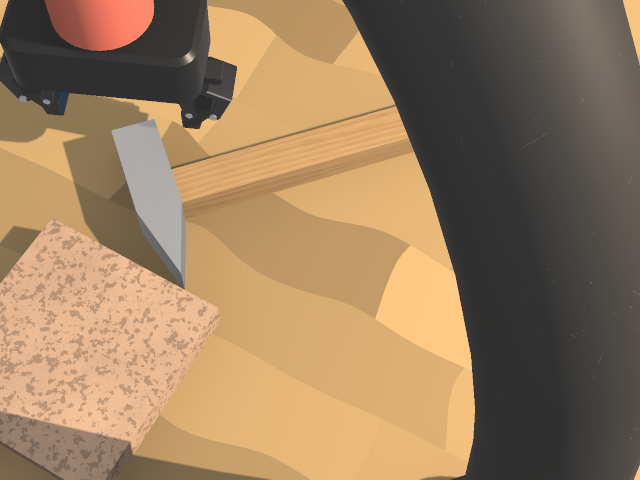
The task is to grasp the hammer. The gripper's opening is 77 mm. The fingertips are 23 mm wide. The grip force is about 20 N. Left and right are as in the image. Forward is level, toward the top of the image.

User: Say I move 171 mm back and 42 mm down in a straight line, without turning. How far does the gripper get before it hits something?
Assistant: About 45 mm
